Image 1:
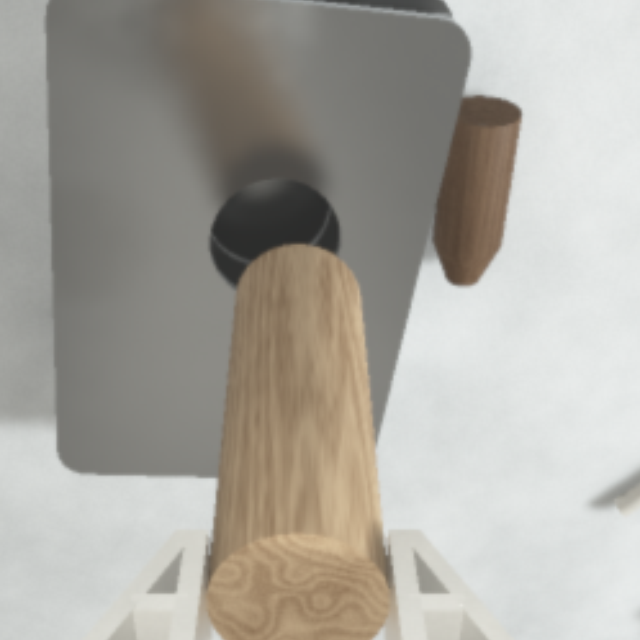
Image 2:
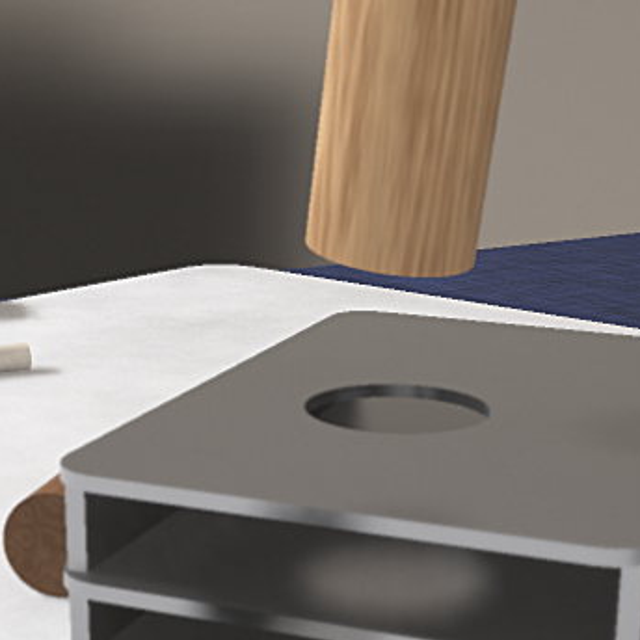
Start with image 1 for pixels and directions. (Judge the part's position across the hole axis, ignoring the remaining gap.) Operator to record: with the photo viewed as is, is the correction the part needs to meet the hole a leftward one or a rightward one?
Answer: Leftward

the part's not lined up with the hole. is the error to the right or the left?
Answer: to the right

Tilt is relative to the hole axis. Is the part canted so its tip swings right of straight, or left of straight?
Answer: Right

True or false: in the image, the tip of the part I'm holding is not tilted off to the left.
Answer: True

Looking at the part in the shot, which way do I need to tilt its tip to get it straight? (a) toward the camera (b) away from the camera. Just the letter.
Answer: a

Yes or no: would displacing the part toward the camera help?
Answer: Yes

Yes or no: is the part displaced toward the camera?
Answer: No

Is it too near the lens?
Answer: No
